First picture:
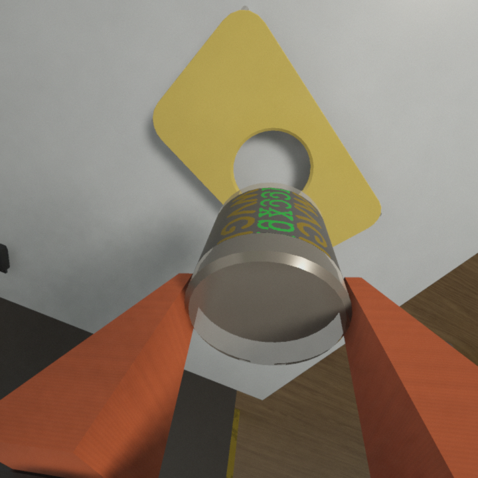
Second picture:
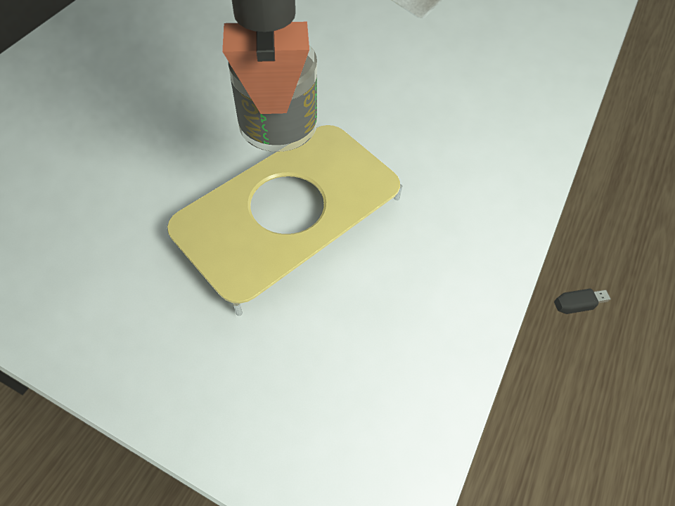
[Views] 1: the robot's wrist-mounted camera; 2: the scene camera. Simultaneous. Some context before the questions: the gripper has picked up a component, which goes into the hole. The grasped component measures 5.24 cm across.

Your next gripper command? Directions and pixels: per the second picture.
It's lined up and straight, so slide it straight in.
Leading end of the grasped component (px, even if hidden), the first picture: (268, 231)
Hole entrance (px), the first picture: (271, 172)
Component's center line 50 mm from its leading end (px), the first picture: (264, 312)
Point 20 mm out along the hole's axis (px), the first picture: (270, 181)
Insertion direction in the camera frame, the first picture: [0.12, -0.55, 0.83]
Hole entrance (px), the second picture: (287, 202)
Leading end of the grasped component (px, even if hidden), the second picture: (278, 125)
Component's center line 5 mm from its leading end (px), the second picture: (277, 119)
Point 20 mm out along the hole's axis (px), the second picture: (286, 186)
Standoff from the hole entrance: 85.5 mm
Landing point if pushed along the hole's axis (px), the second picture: (284, 202)
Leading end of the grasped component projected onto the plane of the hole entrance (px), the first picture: (270, 174)
